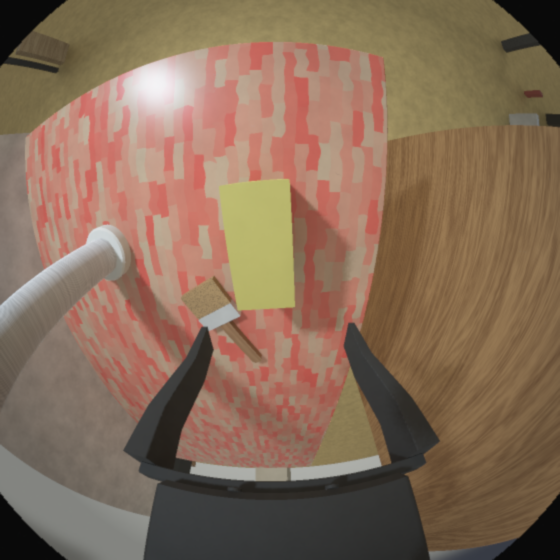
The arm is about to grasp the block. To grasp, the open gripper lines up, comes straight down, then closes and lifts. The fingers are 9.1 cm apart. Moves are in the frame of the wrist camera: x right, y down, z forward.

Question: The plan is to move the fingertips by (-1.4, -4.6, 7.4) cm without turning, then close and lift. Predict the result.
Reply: It's held firmly, and lifts cleanly.
